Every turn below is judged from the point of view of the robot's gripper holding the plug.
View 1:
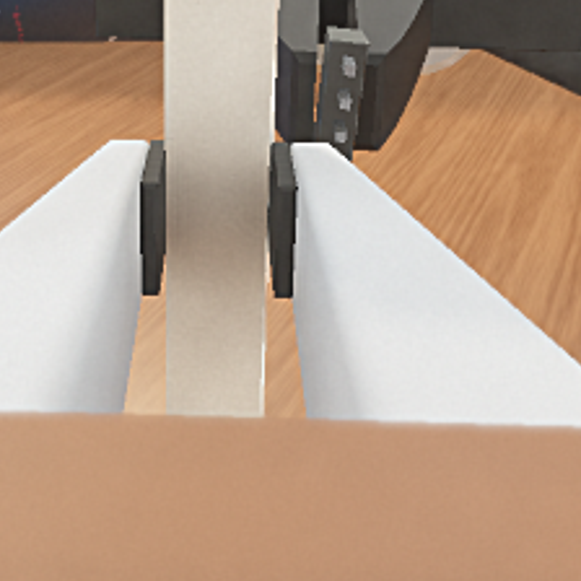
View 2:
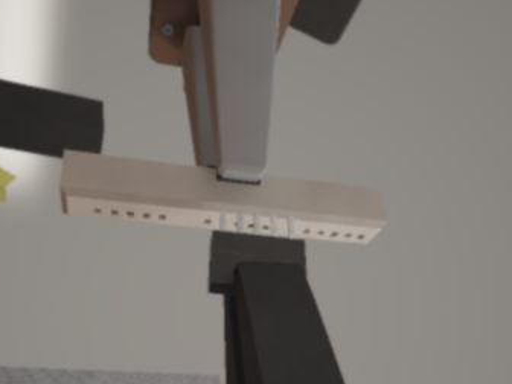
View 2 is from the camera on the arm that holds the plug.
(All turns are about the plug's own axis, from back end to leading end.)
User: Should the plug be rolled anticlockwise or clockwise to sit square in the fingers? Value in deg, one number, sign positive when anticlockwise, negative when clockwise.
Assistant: -4.4
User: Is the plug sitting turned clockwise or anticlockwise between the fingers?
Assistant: anticlockwise
